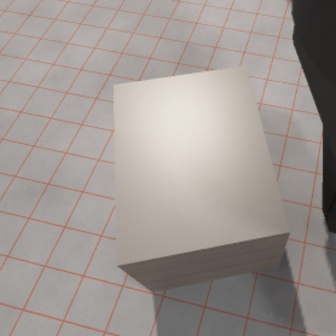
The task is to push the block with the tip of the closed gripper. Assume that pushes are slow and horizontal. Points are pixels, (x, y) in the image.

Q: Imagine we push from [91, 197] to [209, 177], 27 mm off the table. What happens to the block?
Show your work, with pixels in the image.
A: In the image, it goes mostly right.
The center of mass is at [199, 179].
The push's line passes through the center of mass.
Pushing right, through the center of mass, slides it with almost no turn.
Answer: It slides along with almost no turn.
